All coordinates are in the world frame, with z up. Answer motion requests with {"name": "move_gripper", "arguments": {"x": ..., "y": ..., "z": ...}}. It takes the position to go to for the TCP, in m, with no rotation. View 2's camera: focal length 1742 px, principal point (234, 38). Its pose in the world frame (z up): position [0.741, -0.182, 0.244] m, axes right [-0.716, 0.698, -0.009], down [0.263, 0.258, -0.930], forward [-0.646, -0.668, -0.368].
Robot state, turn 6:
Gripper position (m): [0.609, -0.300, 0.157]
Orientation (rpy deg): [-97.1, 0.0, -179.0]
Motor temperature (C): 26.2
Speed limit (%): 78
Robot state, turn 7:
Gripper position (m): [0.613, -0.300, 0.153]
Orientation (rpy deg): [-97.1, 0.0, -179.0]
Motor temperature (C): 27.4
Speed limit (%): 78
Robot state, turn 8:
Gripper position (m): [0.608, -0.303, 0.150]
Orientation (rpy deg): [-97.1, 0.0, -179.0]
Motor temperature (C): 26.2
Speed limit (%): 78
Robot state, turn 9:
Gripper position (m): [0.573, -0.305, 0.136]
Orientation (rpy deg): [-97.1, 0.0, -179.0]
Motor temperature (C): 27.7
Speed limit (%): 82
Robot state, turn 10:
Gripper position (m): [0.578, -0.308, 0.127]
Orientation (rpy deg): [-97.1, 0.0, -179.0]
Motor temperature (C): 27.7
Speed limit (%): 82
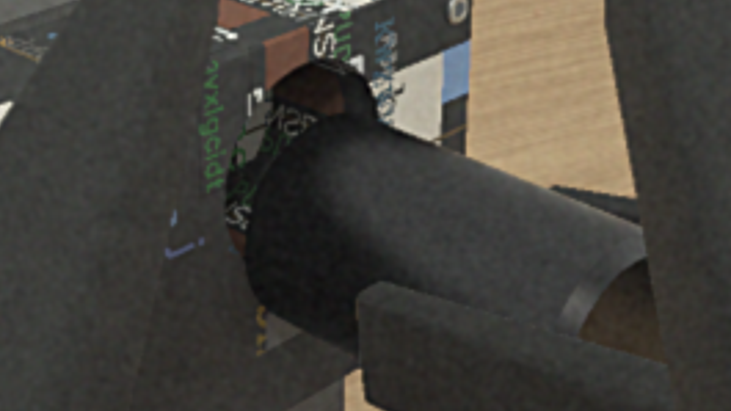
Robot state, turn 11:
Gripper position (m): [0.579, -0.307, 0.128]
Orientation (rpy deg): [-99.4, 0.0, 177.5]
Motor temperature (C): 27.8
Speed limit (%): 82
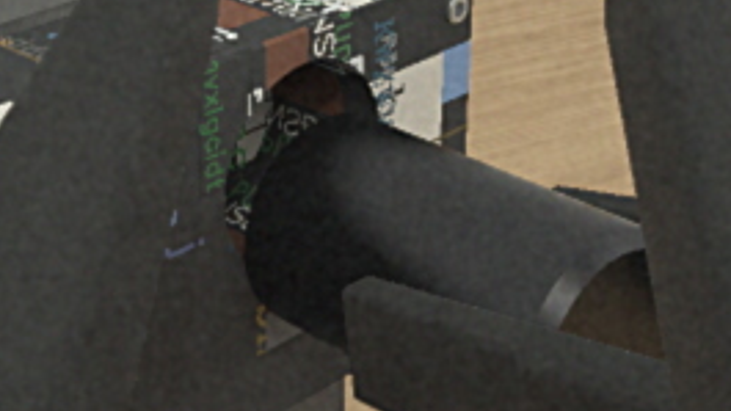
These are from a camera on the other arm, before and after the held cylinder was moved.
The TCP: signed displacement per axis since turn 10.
[0.001, 0.001, 0.001]
